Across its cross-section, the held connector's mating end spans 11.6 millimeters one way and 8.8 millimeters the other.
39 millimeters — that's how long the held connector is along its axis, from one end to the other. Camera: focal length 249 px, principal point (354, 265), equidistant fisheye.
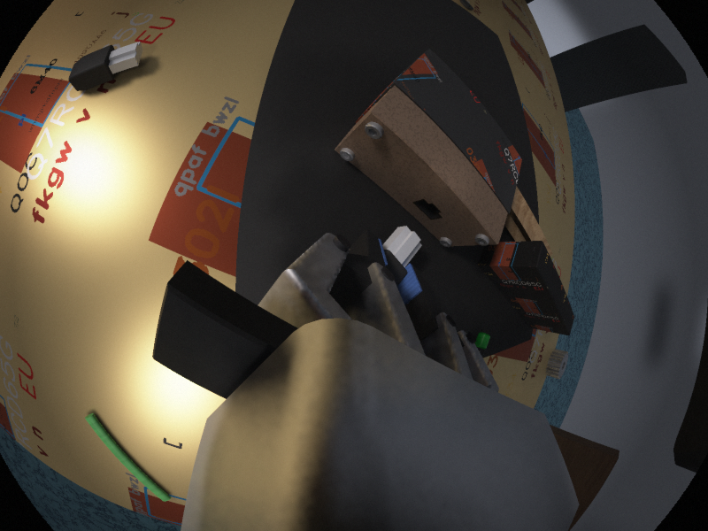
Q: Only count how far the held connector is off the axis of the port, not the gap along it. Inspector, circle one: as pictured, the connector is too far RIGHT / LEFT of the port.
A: Left
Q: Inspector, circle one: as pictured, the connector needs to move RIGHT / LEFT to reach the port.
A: Right
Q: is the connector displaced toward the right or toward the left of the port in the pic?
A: toward the left
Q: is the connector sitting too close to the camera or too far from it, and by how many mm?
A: too far from the camera, 3.3 mm
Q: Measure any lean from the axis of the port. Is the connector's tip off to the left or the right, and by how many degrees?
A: The right, 10°
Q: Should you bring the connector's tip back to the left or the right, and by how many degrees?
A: The left, 10°
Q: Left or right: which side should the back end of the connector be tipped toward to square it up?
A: Right
